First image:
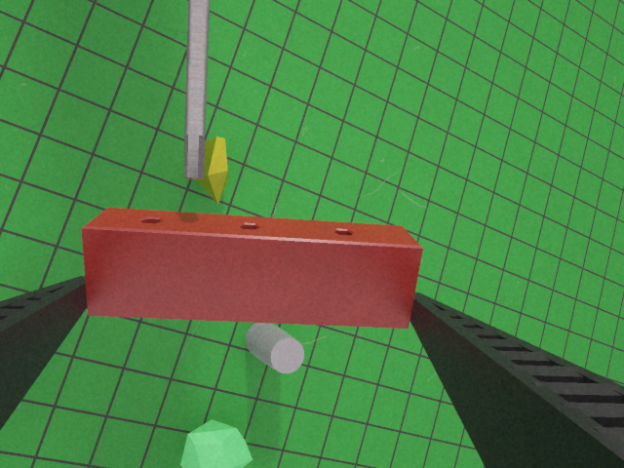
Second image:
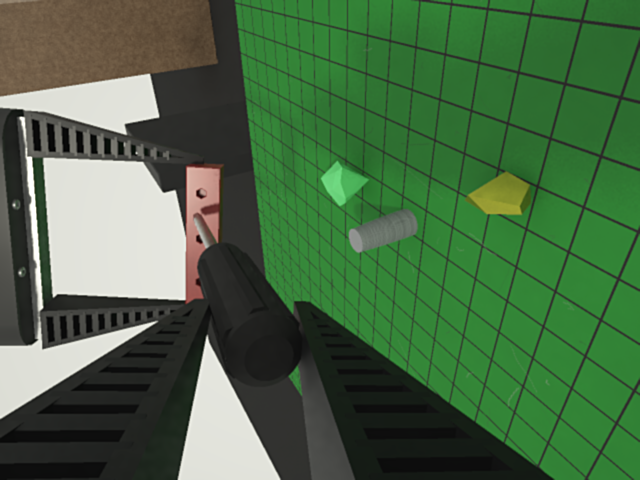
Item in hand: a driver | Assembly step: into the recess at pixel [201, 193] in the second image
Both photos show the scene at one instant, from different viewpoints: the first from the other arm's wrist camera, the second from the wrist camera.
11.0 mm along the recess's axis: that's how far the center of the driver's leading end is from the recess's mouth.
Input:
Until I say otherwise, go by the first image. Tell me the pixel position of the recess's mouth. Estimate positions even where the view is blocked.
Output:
[151, 220]
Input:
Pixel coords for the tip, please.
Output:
[193, 179]
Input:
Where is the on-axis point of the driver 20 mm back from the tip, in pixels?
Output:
[196, 91]
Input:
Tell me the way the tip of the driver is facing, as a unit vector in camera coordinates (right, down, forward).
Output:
[-0.06, 0.99, 0.11]
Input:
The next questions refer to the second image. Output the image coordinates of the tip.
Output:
[197, 217]
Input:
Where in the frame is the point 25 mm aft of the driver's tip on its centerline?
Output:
[202, 227]
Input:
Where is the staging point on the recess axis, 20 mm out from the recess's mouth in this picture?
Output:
[196, 199]
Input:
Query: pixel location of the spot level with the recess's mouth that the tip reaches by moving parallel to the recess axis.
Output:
[199, 213]
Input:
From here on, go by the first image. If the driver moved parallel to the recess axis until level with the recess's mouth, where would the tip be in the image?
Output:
[193, 223]
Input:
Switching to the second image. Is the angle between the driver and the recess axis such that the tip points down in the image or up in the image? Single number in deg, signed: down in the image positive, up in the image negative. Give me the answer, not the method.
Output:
0
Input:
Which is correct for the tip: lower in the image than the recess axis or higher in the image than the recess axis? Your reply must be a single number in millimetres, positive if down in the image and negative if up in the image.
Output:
+10.0
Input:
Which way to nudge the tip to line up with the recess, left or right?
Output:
right
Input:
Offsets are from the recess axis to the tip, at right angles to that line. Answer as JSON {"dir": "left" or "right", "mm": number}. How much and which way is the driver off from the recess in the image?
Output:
{"dir": "left", "mm": 1.3}
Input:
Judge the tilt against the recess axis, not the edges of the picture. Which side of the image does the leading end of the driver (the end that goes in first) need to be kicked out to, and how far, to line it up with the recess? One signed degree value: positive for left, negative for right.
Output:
-12°
